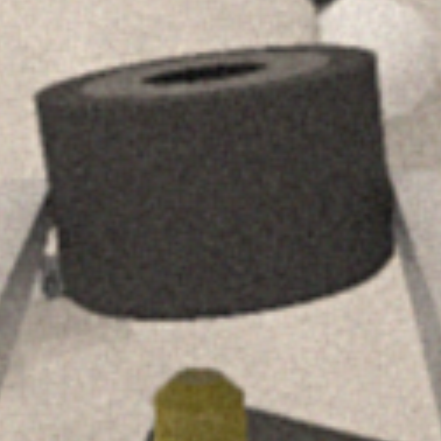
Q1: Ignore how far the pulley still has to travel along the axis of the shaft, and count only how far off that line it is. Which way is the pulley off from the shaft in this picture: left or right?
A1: right
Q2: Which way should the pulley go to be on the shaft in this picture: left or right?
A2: left
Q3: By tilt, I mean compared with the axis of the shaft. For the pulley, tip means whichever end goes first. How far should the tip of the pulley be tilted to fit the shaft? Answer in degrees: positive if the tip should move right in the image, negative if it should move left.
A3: -5°
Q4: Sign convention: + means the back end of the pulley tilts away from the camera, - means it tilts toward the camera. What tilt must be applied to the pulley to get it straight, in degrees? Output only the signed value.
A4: -4
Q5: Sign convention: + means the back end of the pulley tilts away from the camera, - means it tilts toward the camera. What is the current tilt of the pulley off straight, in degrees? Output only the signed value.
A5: +4
